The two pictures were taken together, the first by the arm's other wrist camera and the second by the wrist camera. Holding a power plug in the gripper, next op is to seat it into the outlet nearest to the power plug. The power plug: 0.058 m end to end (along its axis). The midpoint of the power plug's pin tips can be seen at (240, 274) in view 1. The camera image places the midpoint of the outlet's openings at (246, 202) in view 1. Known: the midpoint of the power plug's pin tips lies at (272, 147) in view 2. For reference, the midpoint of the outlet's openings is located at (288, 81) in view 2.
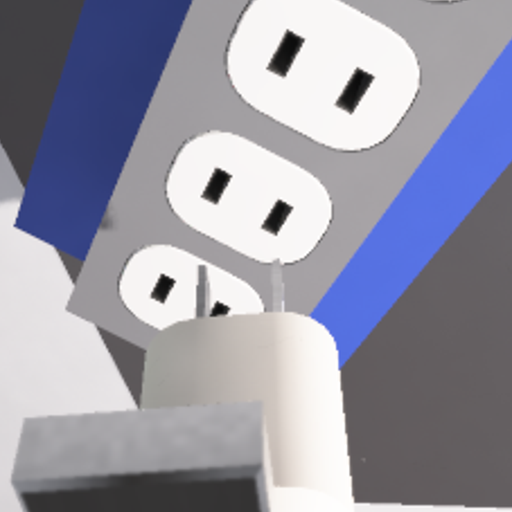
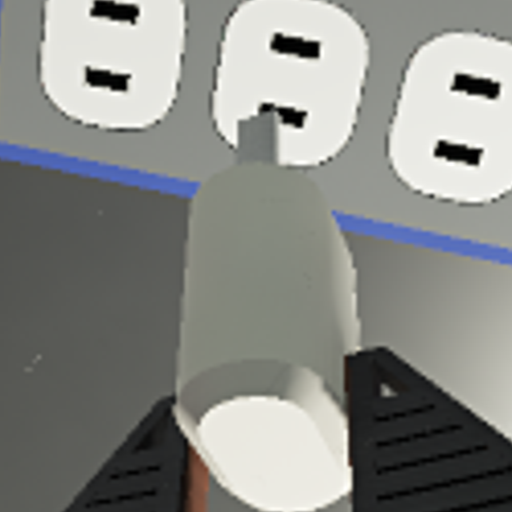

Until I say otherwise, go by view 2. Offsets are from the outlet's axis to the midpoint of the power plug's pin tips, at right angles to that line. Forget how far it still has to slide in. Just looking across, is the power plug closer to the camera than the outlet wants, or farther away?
farther away
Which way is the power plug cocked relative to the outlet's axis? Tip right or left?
left
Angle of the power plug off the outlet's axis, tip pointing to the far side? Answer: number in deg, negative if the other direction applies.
-12
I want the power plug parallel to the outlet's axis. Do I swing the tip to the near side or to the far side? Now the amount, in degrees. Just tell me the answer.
12° to the far side
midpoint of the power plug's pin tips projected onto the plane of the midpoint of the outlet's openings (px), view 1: (266, 211)
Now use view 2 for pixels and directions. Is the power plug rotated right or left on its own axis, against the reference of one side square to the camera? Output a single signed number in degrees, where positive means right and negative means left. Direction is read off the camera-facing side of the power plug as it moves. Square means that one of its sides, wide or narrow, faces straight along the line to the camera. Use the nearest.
-20
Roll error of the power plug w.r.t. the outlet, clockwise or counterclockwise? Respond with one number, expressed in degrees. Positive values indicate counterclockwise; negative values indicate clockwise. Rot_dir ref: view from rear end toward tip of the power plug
29
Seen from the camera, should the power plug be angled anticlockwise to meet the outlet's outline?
No
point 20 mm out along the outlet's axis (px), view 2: (275, 128)
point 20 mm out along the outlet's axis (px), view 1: (217, 270)
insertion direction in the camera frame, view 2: [0.12, -0.48, 0.87]
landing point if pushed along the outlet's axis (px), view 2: (284, 103)
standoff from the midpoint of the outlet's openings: 18 mm
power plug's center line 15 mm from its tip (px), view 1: (240, 332)
